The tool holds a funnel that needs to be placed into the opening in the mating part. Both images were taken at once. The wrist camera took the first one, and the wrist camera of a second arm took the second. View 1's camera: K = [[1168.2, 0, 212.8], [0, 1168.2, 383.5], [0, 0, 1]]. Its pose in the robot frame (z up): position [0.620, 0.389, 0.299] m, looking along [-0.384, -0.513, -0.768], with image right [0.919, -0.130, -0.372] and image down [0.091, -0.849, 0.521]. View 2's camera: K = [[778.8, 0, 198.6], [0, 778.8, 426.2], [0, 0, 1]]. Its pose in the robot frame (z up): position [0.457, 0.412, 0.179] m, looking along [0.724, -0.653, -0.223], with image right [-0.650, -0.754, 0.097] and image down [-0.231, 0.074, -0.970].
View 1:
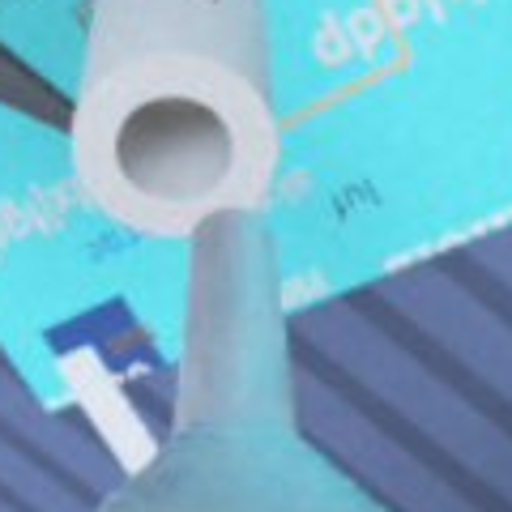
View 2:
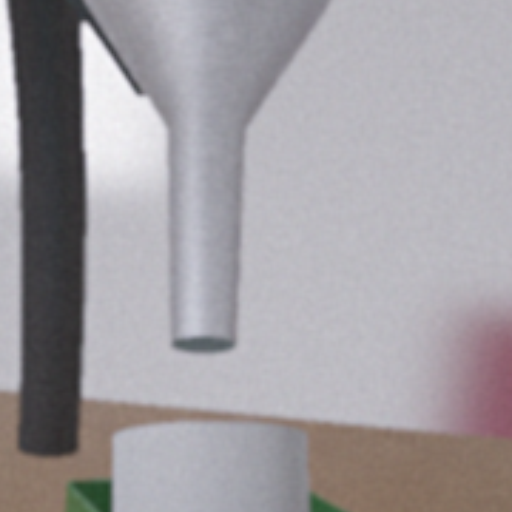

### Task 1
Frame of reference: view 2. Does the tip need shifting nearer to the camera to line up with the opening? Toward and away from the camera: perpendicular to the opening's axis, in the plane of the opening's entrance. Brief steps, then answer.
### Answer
View 2: tip at (203, 345), opening at (210, 437)
View 1: tip at (232, 241), opening at (174, 150)
Let g be the gap along the axis, d the offset away from view 2's camera, and s the offset to the right in view 2
s ≈ -0.9 mm
In view 2 it looks 16.0 mm out along the axis: 0.99 g - 0.15 d = 16.0
In view 1 it looks 8.6 mm across the axis (right is positive): 0.87 d - 0.49 s = 8.6
Solving: g = 17.6 mm, d = 9.4 mm
Final answer: yes
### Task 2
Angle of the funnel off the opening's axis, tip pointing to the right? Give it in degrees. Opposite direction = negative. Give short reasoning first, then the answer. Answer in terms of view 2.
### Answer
Tip at (203, 345)
50 mm back along its center line: (206, 83)
If it were straight, that would be at (200, 81)
The difference has a component of 6.2 px to the right
At about 5.43 px/mm, that's 6.2 / 5.43 = 1.1 mm
Its tail end leans asin(1.1 / 50) = 1° that way, so its tip points to the left
Final answer: -1
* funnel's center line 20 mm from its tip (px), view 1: (233, 334)
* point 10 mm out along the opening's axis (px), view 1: (172, 185)
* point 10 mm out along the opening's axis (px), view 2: (209, 375)
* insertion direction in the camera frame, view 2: [0.01, 0.99, -0.16]
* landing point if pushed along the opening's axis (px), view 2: (204, 445)
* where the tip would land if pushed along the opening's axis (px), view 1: (230, 175)
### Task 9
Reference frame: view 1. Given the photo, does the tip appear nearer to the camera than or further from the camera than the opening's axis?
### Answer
further
